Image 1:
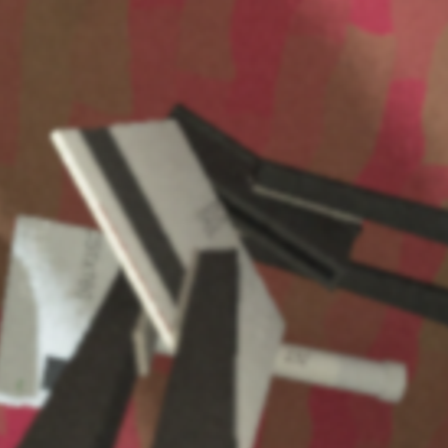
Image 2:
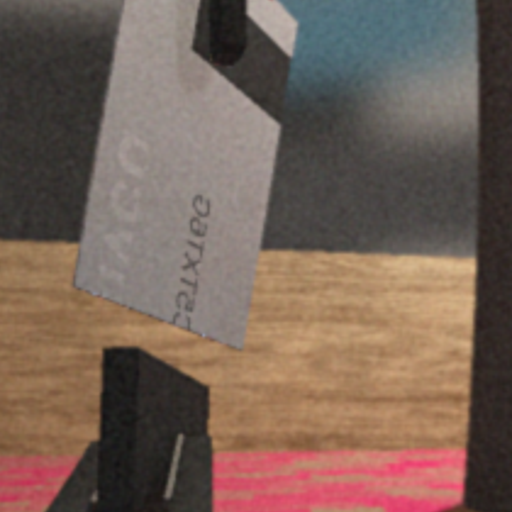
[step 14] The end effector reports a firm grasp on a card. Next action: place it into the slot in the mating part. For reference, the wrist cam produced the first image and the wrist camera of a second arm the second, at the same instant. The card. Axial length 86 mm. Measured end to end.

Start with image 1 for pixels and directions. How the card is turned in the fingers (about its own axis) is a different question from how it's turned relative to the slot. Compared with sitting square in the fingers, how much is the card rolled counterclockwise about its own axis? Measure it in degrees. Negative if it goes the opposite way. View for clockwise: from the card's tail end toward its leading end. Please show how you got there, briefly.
Across its leading end, its midline runs from [176, 126] to [280, 320]
Square in the fingers, that would run from [220, 113] to [237, 331]
So it's rolled about 24° counterclockwise
Final answer: +24
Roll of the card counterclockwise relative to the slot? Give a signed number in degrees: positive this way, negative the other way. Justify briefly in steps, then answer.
Across its leading end, its midline runs from [176, 126] to [280, 320]
Matched to the slot, that would run from [137, 162] to [320, 286]
So it's rolled about 28° clockwise
Final answer: -28
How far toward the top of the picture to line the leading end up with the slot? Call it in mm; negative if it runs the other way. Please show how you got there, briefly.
Leading end at [229, 224], slot at [237, 213]
Gap along the axis ≈ 10.5 mm
Pushed straight in, it lands at [236, 213]
Its miss has a component of 0.5 px toward the top of the picture
Scale that way ≈ 3.98 px/mm
Offset = 0.5 / 3.98 = 0.1 mm
Final answer: -0.1
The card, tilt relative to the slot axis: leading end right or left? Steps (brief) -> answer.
Leading end at [229, 224]
50 mm back along its center line: [193, 261]
If it were straight, that would be at [179, 294]
The difference has a component of 13.9 px right
At about 5.51 px/mm, that's 13.9 / 5.51 = 2.5 mm
Its tail end leans asin(2.5 / 50) = 3° that way, so its leading end points left
Final answer: left
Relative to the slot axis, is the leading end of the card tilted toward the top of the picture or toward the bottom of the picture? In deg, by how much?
down, 7 deg
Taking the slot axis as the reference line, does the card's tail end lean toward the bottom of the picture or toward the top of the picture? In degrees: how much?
up, 7 deg
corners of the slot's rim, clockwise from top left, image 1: [144, 145], [336, 273], [329, 281], [138, 154]
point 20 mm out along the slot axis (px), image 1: [222, 235]
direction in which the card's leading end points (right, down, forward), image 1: [0.10, -0.16, 0.98]
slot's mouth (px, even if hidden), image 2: [166, 370]
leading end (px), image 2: [168, 323]
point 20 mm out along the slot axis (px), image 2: [169, 281]
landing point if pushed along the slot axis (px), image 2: [166, 370]
